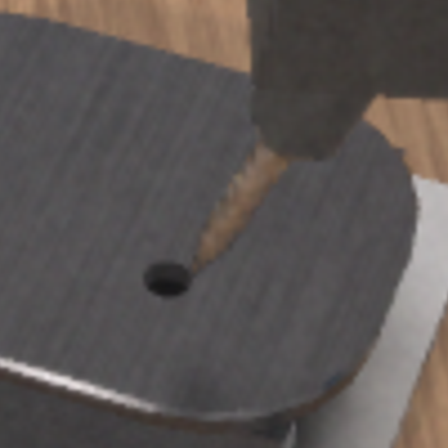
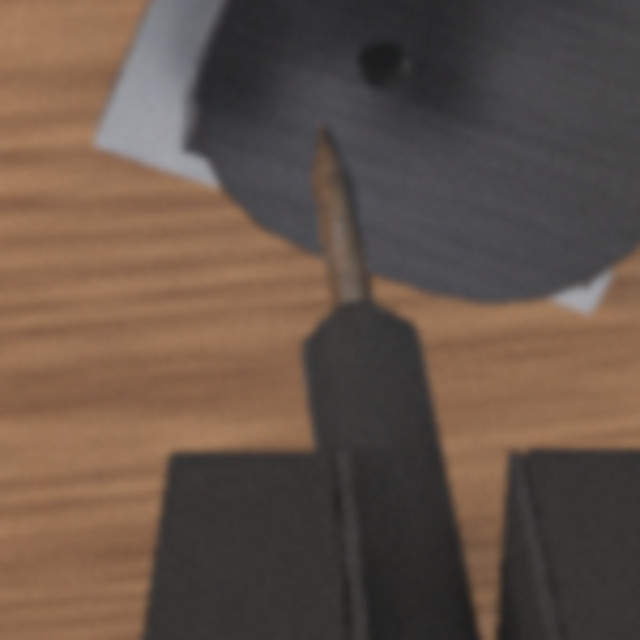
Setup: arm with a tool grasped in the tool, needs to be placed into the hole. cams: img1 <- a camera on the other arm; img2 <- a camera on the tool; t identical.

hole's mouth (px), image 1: (167, 279)
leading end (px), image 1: (191, 275)
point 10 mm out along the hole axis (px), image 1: (176, 184)
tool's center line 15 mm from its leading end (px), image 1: (293, 123)
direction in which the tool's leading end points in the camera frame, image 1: [-0.41, 0.62, 0.67]
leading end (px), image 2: (322, 123)
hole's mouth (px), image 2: (382, 65)
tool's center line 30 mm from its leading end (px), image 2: (407, 619)
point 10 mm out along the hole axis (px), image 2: (398, 147)
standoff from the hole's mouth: 5 mm
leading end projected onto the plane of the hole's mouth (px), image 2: (317, 80)
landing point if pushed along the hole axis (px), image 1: (186, 325)
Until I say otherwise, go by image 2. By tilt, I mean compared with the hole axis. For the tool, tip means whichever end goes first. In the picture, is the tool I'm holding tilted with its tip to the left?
Yes
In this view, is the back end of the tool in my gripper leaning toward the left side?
No
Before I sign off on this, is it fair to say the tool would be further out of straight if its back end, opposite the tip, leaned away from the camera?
Yes
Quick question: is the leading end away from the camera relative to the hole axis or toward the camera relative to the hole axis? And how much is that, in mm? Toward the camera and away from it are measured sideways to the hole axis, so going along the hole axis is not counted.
0 mm
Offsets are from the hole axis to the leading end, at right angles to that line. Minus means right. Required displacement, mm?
-5 mm
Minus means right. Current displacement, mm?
5 mm
